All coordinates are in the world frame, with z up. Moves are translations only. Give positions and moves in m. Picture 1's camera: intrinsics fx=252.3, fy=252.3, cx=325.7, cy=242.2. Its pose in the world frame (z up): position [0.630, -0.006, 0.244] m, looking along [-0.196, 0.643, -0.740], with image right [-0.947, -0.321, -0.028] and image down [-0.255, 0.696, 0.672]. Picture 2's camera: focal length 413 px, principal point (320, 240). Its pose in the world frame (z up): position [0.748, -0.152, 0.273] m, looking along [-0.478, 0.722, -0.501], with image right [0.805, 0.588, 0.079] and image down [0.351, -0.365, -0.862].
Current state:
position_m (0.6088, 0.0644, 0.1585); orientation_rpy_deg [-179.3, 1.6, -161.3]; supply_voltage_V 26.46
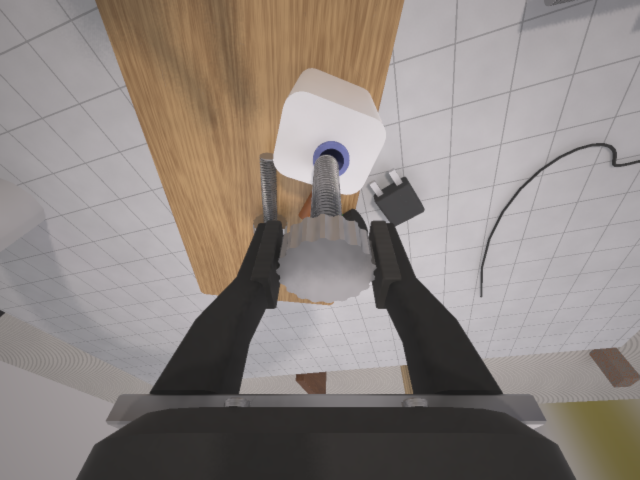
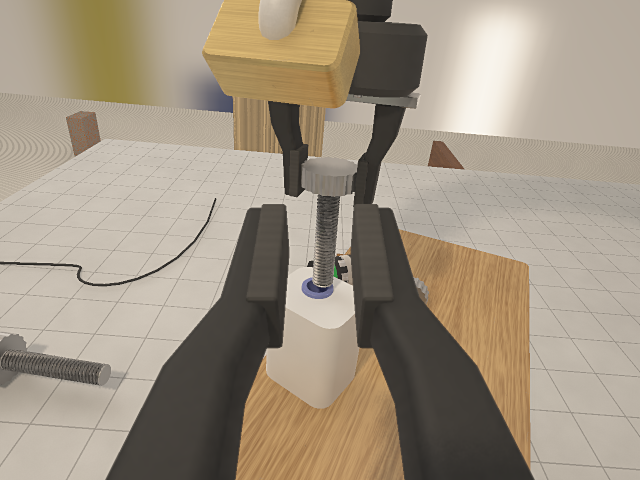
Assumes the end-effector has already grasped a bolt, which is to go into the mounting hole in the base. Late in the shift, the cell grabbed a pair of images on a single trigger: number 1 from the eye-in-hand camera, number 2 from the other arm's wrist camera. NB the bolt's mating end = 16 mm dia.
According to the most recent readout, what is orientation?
[-179.3, 1.6, -161.3]
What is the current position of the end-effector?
(0.6088, 0.0644, 0.1585)
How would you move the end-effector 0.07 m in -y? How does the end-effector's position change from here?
(0.0000, -0.0700, 0.0000)
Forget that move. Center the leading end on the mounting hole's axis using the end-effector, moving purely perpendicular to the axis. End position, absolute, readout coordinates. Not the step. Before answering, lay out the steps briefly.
Now at (0.6088, 0.0644, 0.1585)
Move by (-0.0025, -0.0024, 0.0000)
x: 0.6088 - 0.0025 = 0.6063
y: 0.0644 - 0.0024 = 0.0620
z: 0.1585 + 0.0000 = 0.1585
=> (0.6063, 0.0620, 0.1585)
